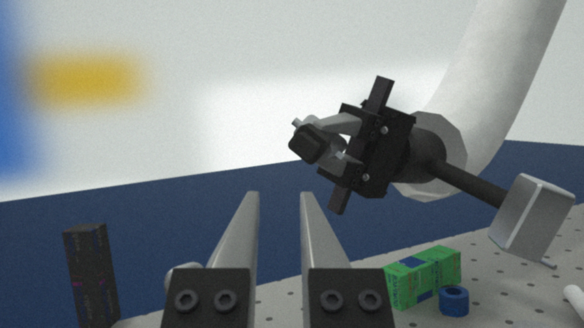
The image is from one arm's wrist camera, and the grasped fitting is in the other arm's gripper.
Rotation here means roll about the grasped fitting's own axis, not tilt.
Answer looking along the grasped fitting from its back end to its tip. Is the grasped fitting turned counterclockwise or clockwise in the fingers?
counterclockwise
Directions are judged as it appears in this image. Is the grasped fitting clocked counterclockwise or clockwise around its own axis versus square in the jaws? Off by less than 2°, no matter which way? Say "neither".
clockwise
